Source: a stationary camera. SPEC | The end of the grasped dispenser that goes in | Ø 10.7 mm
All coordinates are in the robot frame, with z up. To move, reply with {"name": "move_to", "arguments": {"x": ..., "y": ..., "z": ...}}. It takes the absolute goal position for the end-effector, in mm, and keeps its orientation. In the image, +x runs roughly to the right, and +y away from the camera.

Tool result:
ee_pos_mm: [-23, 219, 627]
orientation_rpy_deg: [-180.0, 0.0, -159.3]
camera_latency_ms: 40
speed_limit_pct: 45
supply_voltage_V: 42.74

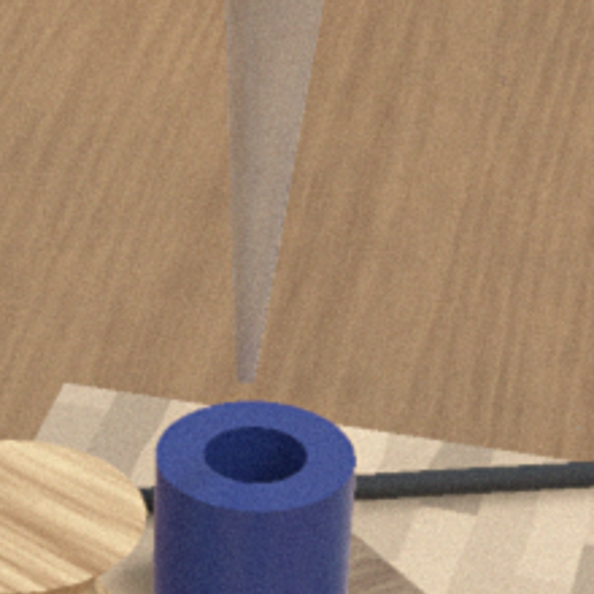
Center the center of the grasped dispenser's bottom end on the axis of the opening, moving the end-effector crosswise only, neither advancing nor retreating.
{"name": "move_to", "arguments": {"x": -21, "y": 215, "z": 627}}
